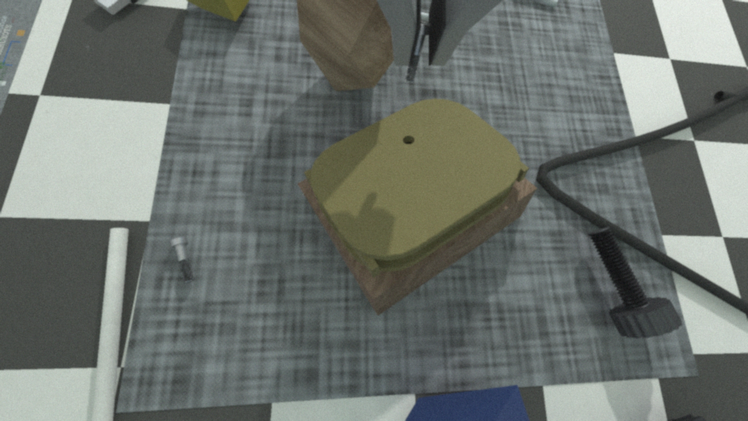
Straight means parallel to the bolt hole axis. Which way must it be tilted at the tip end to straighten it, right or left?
right
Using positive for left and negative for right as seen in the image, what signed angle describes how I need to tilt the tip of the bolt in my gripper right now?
-12°
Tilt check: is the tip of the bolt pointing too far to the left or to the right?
left
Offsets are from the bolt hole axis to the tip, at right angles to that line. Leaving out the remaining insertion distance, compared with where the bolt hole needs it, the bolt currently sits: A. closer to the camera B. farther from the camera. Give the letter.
B
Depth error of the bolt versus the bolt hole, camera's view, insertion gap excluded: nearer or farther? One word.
farther
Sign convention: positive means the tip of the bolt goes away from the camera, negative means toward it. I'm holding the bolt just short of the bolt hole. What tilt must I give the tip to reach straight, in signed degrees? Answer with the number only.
18
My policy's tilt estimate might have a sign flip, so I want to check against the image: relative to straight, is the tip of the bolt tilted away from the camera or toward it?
The tip is tilted toward the camera.
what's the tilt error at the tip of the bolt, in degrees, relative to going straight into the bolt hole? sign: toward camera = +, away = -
+18°
